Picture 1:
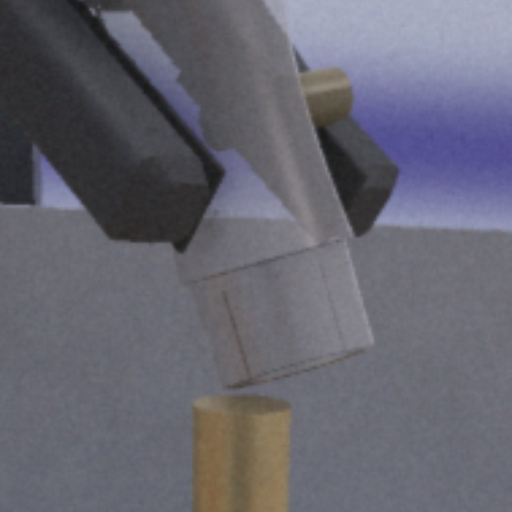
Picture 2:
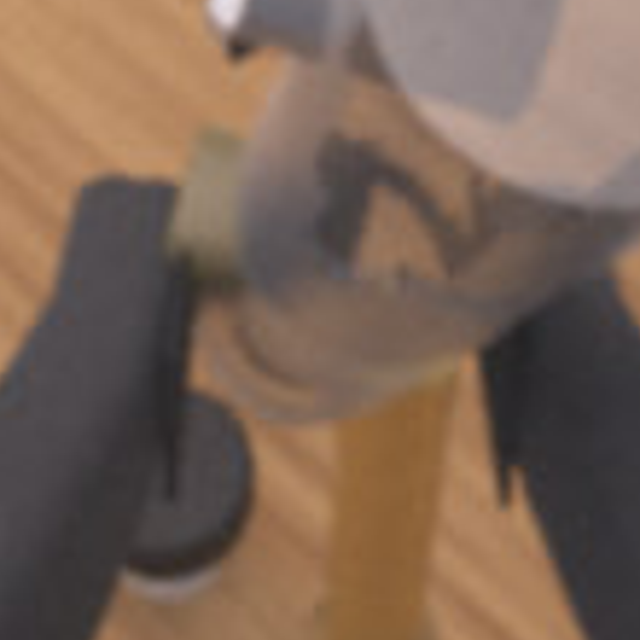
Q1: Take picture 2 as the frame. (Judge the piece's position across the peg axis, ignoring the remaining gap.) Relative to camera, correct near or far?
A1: Far
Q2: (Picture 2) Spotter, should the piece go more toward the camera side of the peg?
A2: No
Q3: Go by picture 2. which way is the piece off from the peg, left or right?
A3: left
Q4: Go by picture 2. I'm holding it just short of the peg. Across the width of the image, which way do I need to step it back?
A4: To the right.
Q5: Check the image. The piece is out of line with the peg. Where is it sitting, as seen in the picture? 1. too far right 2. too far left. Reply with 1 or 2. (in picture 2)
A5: 2
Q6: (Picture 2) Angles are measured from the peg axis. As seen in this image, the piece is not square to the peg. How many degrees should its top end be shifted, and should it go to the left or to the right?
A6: 9 degrees, to the left
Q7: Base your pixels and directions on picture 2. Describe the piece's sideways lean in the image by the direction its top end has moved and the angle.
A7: Right, 9°
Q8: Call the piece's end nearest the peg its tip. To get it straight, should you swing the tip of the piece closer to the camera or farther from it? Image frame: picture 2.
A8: closer
